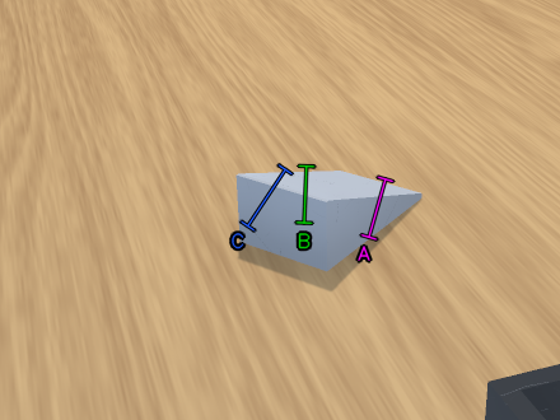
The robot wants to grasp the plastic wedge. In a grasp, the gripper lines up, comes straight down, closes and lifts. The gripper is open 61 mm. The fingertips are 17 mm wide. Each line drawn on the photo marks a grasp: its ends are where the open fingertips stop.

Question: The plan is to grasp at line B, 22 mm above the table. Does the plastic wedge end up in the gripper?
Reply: No
